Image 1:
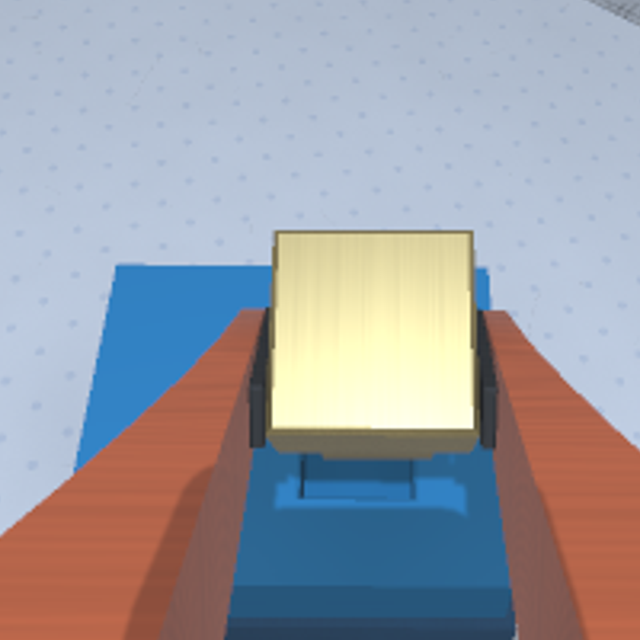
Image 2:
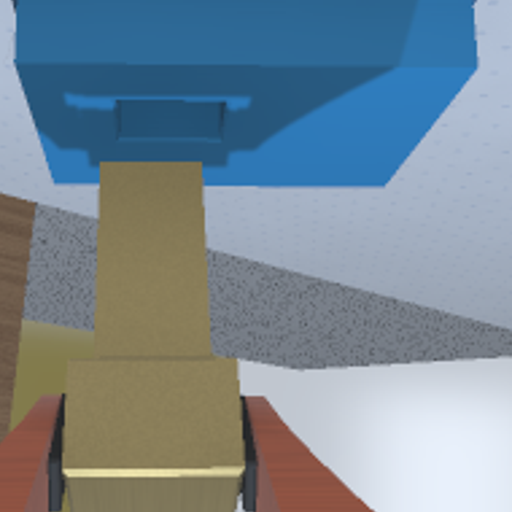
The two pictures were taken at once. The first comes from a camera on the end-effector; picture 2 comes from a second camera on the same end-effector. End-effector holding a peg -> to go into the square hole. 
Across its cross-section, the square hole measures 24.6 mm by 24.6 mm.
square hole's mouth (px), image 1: (357, 443)
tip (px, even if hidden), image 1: (378, 405)
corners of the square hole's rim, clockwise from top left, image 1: (305, 394), (412, 395), (414, 496), (299, 496)
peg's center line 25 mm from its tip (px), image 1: (376, 384)
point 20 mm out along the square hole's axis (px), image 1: (357, 397)
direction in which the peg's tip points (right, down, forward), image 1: [0.01, 0.38, 0.92]
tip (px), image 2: (150, 189)
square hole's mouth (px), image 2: (170, 122)
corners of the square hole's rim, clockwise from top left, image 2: (115, 101), (227, 102), (219, 141), (119, 140)
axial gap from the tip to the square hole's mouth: 16.5 mm
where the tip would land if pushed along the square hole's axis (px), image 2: (151, 122)
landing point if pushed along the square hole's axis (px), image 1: (377, 443)
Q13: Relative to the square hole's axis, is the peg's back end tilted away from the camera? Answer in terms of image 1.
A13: no
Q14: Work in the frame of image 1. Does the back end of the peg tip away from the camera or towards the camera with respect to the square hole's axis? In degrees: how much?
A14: 21° towards
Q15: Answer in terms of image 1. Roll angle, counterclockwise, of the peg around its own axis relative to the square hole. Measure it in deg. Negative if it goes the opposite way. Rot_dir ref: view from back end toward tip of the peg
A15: 0
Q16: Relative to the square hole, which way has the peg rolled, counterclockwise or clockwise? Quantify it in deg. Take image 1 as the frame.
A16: 0°
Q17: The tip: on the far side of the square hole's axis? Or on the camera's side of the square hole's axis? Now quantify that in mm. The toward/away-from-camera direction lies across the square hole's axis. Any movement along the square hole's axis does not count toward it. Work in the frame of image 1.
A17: 0.2 mm to the far side
